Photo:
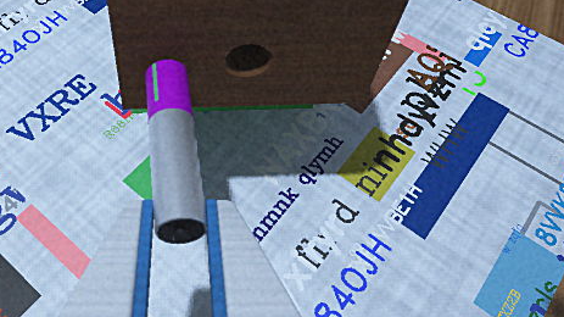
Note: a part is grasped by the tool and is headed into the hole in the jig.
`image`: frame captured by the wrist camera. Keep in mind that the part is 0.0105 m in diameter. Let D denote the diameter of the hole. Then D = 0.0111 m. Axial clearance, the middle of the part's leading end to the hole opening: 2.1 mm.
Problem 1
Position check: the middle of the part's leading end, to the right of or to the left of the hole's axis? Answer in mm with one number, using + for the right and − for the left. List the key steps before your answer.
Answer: Leading end at (166, 74), hole at (247, 61)
Gap along the axis ≈ 2.1 mm
Pushed straight in, it lands at (166, 67)
Its miss has a component of 81.7 px to the left
Scale that way ≈ 4.01 px/mm
Offset = 81.7 / 4.01 = 20.4 mm
=> -20.4

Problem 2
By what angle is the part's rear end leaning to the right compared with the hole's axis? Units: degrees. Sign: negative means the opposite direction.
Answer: 3

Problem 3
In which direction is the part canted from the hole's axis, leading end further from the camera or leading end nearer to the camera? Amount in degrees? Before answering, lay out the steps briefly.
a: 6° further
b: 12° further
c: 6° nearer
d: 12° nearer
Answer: If it were straight, the part would be seen about 51° from end-on
It's seen about 45° from end-on
Its rear end leans 51 - 45 = 6° nearer to the camera, so its leading end points further from the camera
=> a

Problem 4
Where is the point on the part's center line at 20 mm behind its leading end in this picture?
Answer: (172, 136)

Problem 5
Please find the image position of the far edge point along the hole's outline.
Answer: (247, 75)

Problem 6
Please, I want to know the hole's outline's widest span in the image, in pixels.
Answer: 45

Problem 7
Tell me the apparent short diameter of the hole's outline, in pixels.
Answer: 28

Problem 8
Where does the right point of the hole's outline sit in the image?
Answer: (270, 59)

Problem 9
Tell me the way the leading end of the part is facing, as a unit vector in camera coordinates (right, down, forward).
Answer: [-0.08, -0.74, 0.67]

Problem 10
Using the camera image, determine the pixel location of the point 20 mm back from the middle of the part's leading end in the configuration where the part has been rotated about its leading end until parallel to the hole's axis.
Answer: (168, 142)
